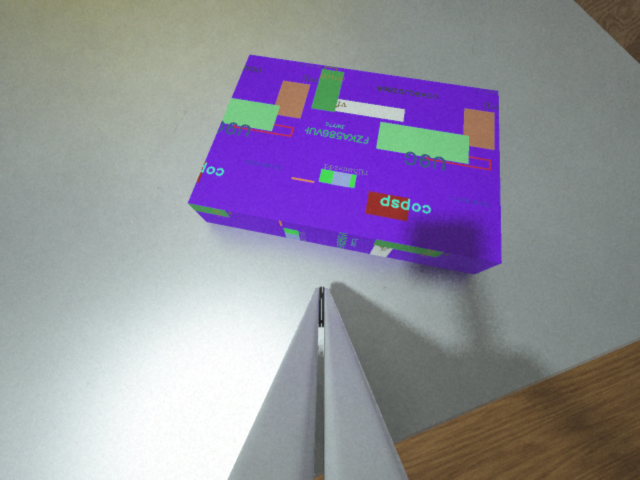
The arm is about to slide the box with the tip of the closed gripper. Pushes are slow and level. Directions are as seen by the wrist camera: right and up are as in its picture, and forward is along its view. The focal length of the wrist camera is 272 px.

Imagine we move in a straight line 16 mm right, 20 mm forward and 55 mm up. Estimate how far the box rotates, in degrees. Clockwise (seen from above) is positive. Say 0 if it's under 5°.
0
